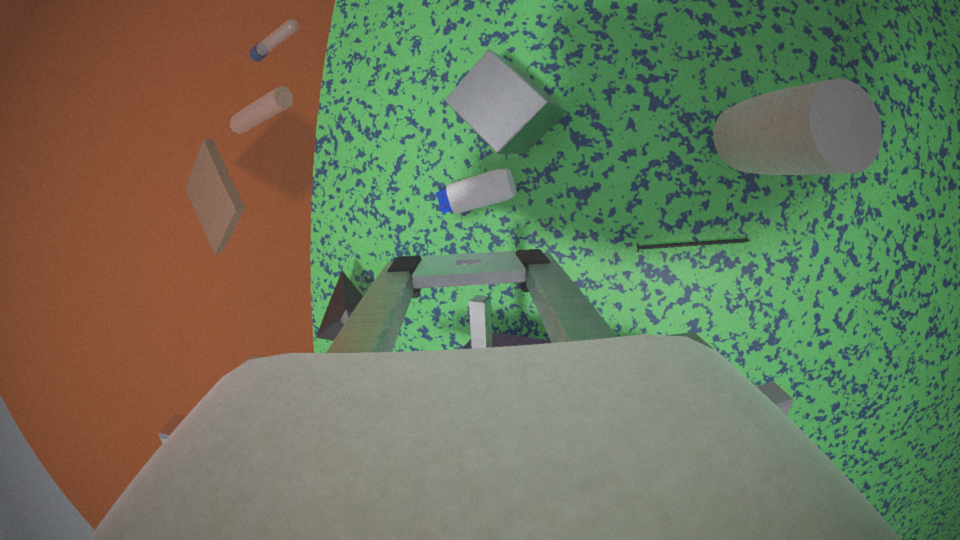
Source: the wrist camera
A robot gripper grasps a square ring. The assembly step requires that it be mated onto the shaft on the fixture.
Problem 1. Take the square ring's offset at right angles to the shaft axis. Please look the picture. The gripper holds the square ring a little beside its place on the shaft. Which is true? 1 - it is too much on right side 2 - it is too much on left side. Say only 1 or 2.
2
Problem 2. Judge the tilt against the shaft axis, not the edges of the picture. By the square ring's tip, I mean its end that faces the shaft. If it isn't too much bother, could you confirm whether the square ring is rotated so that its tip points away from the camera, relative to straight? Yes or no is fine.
No
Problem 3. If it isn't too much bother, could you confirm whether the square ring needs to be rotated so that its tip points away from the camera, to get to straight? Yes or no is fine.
Yes
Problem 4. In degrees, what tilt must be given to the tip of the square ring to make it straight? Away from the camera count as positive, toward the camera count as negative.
+4°
